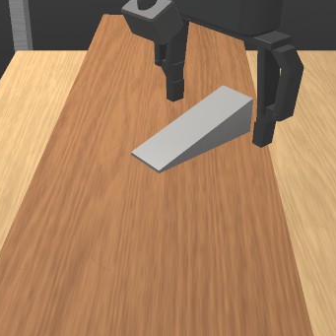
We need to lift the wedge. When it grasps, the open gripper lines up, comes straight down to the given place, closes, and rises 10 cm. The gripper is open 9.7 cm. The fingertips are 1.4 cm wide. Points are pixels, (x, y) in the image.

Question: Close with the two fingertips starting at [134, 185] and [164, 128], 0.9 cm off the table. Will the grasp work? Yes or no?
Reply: No
